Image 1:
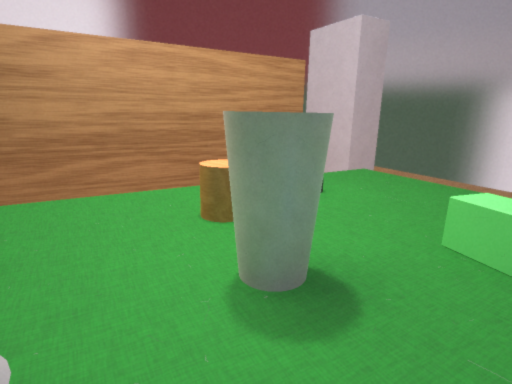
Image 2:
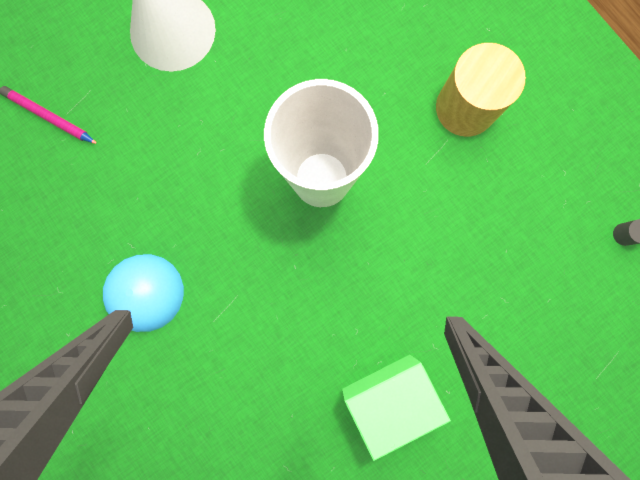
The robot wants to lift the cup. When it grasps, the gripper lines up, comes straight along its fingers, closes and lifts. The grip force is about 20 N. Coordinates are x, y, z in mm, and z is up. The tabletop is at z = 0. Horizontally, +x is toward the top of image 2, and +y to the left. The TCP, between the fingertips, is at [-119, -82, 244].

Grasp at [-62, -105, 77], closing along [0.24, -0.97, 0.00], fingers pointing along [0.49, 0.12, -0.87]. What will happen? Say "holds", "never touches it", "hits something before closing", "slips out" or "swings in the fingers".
never touches it
